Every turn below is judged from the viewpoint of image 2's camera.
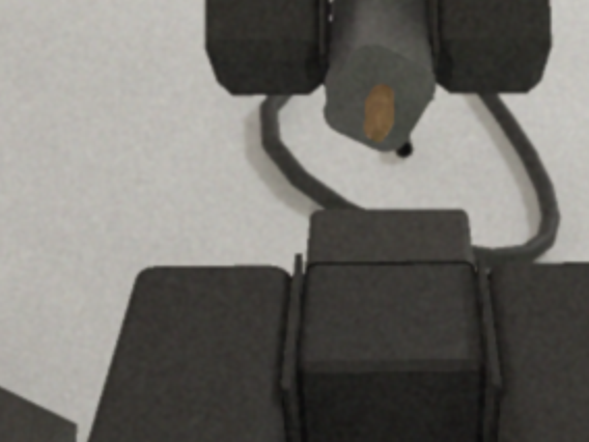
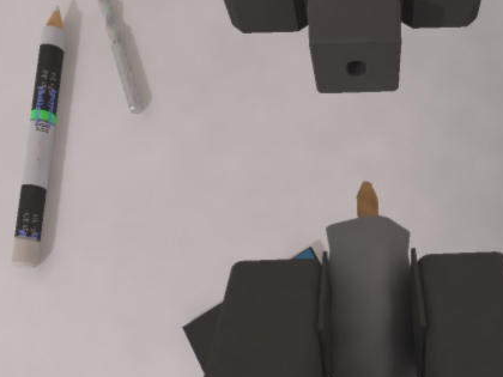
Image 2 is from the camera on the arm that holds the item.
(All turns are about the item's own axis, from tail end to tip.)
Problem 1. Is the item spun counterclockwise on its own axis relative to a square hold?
Yes
